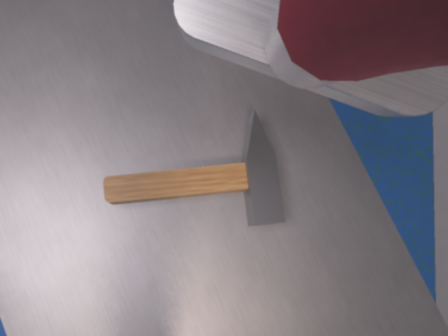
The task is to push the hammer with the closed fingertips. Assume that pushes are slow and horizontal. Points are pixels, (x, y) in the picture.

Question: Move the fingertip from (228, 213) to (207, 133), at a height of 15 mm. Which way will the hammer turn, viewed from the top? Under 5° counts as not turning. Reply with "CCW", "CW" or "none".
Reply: CW
